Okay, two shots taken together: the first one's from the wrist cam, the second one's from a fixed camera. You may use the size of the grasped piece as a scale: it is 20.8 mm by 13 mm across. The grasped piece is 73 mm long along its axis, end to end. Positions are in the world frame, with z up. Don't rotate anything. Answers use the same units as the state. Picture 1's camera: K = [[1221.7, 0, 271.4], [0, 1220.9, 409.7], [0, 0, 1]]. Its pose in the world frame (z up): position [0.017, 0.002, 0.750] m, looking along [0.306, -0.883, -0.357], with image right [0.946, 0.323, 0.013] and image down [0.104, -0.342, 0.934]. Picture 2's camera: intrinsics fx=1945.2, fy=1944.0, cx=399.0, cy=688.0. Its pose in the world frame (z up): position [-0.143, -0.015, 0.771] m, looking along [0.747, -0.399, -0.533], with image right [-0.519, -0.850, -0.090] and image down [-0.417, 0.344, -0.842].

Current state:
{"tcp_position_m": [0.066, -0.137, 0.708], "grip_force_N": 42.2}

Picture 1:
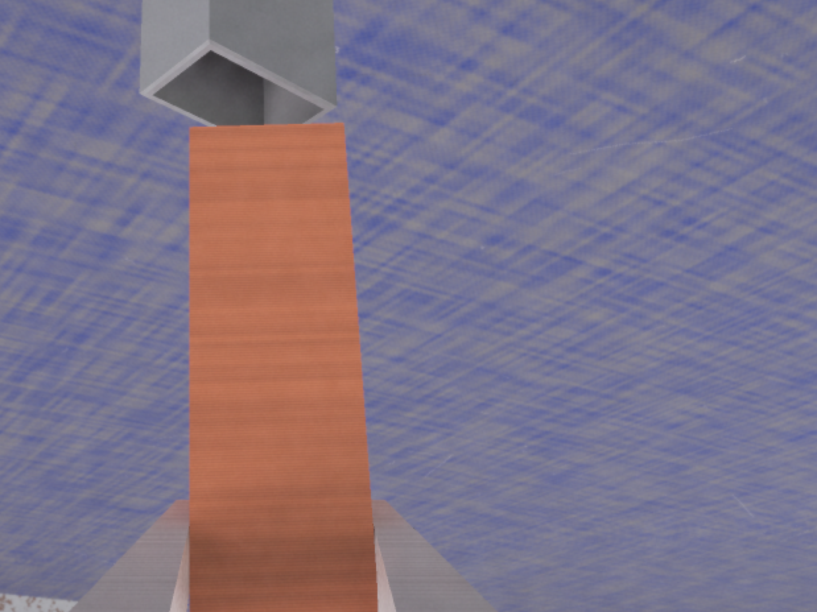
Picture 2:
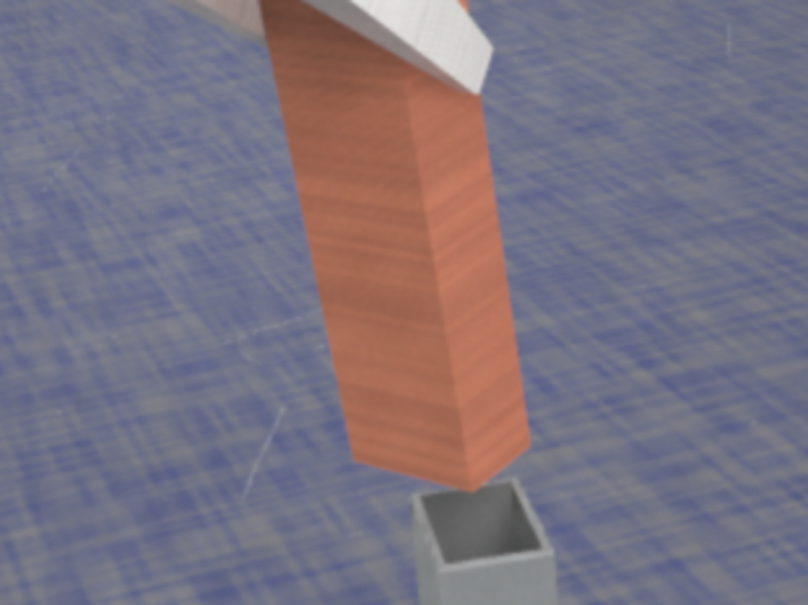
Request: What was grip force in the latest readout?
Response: 42.2 N
